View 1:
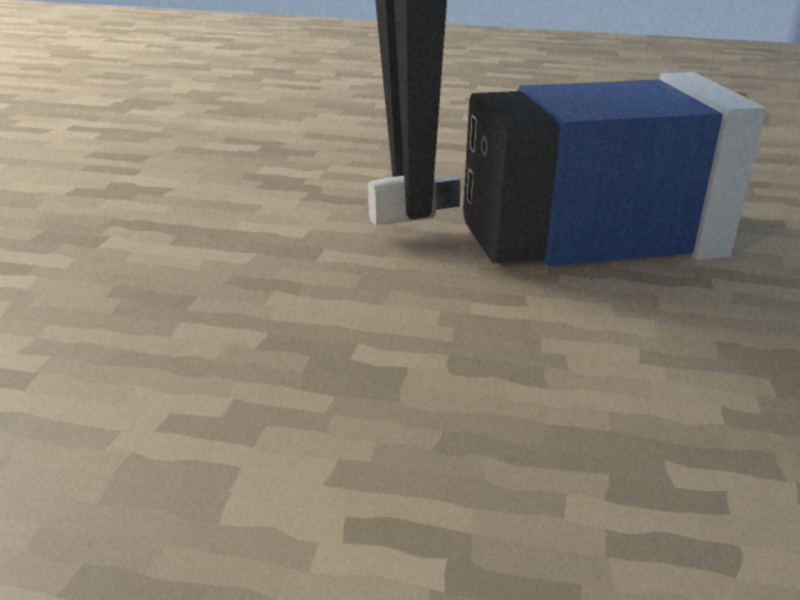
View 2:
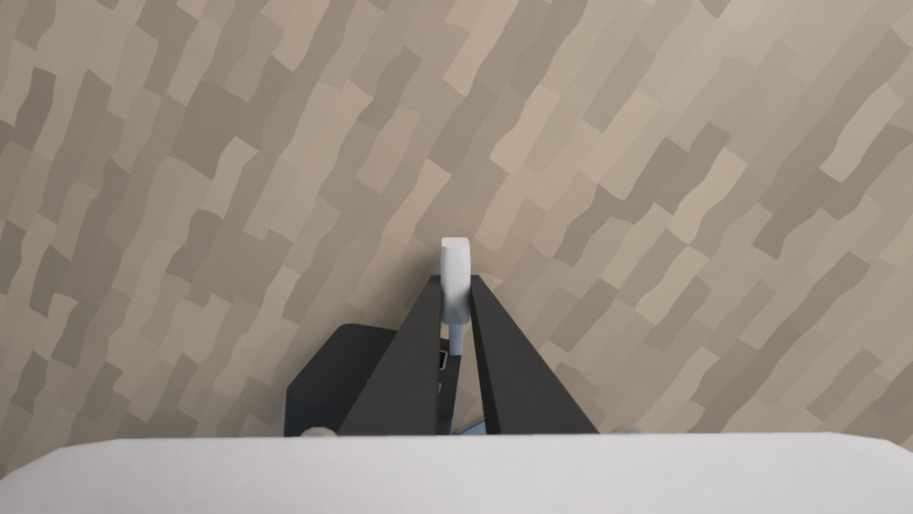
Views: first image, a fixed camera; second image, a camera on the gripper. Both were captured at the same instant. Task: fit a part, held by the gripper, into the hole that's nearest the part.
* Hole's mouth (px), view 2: (437, 359)
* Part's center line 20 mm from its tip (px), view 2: (455, 293)
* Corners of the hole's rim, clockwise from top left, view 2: (432, 350), (446, 352), (442, 368), (427, 366)
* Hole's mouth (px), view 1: (470, 186)
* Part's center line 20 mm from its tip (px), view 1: (413, 197)
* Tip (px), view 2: (455, 348)
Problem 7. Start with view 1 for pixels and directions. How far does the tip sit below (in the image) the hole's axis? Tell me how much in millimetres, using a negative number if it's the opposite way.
2
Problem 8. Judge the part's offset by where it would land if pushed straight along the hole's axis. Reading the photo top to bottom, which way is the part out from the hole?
Toward the bottom
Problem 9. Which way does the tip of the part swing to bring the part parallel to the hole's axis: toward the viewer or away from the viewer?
Toward
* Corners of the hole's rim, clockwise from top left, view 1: (469, 169), (472, 174), (470, 203), (467, 198)
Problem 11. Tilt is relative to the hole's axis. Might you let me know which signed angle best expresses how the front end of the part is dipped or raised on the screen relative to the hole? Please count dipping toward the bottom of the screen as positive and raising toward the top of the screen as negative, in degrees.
-3.5°
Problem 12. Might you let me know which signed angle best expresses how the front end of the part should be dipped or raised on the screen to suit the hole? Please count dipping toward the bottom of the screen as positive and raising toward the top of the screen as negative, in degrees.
+3.5°
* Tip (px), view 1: (458, 191)
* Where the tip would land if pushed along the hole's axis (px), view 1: (465, 191)
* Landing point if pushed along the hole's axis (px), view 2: (454, 356)
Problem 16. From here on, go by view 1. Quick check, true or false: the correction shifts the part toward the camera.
True
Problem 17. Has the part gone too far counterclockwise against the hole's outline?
Yes
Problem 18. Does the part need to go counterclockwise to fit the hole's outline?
No
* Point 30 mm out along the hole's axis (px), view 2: (449, 276)
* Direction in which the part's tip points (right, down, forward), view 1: [0.94, -0.16, 0.31]
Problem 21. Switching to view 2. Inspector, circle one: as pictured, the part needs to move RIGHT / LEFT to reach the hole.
Left
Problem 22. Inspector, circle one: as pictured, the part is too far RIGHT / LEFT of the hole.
Right
